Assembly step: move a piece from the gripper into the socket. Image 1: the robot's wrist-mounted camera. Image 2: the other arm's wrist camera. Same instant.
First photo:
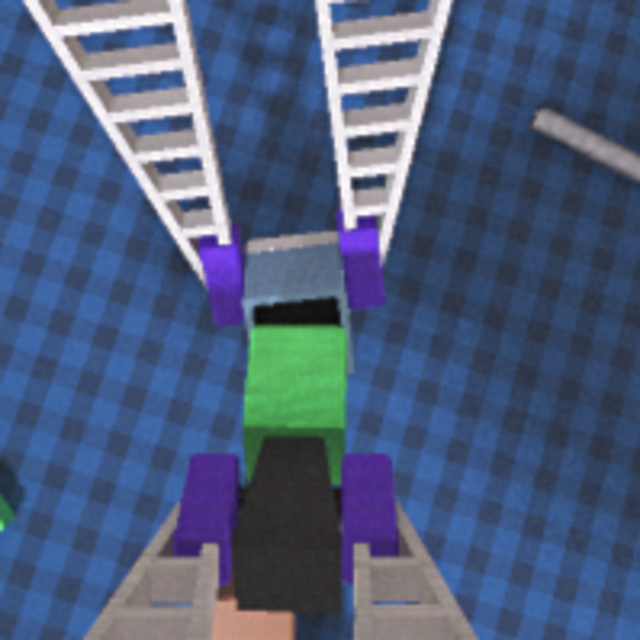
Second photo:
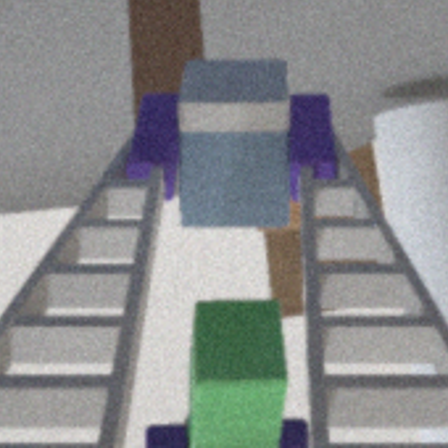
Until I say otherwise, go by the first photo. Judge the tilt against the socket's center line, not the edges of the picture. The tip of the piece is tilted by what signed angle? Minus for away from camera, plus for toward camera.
+18.8°
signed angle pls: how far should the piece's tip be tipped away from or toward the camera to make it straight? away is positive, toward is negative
+18.8°
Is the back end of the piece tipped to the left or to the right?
left
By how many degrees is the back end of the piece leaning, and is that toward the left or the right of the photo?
4.0°, toward the left.
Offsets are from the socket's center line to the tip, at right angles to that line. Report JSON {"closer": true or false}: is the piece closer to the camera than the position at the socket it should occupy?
{"closer": true}
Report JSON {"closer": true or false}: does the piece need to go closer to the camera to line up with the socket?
{"closer": false}
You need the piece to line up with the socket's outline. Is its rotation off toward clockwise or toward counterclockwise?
It's off toward clockwise.
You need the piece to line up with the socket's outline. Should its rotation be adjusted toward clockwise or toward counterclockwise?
It should be adjusted toward counterclockwise.
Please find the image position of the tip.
(300, 354)
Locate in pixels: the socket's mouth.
(299, 337)
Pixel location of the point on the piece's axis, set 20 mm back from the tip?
(295, 453)
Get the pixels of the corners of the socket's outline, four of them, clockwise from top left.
(250, 305), (338, 295), (347, 368), (262, 378)
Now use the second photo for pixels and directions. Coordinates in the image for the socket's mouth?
(236, 198)
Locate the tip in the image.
(240, 337)
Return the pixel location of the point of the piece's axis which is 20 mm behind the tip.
(231, 405)
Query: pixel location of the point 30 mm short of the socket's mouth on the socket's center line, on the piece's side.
(237, 341)
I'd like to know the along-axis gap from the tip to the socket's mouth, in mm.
21
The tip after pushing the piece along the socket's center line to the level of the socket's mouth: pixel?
(239, 229)
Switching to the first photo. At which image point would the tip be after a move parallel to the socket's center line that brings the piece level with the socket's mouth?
(298, 291)
